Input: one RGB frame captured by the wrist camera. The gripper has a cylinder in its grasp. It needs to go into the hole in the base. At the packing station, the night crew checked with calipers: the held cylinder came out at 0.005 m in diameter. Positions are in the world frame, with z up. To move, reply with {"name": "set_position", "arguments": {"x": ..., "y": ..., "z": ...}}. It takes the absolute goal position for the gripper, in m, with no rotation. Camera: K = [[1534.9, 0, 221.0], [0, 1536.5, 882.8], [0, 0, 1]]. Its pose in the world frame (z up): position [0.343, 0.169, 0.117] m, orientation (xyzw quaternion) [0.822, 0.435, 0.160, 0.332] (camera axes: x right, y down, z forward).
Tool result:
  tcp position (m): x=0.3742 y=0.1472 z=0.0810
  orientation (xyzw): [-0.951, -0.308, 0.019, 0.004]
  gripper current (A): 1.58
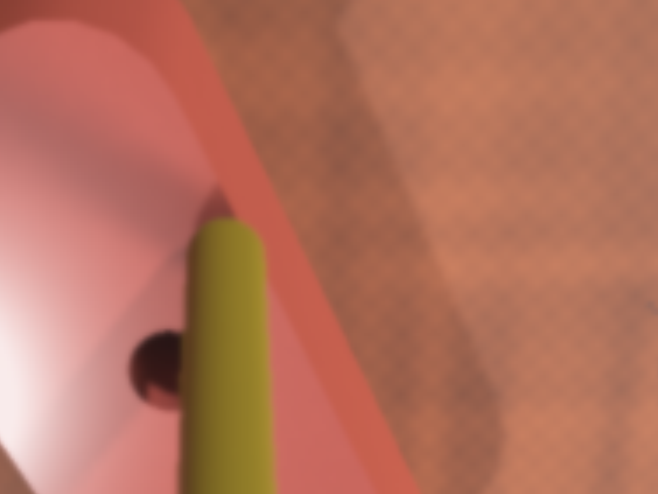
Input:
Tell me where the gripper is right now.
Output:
x=0.3742 y=0.1472 z=0.0810
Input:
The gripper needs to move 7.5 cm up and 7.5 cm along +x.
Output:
{"name": "set_position", "arguments": {"x": 0.4492, "y": 0.1472, "z": 0.1560}}
